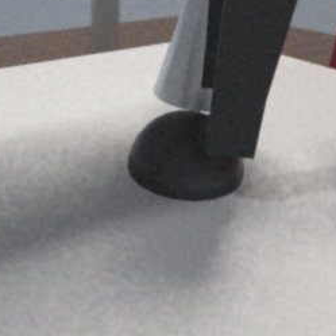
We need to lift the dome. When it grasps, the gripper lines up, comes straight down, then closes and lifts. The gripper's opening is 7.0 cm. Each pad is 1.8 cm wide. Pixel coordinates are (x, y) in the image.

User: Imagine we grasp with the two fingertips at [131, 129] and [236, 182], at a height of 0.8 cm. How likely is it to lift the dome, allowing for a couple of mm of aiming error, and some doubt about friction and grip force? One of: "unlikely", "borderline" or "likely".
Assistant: likely
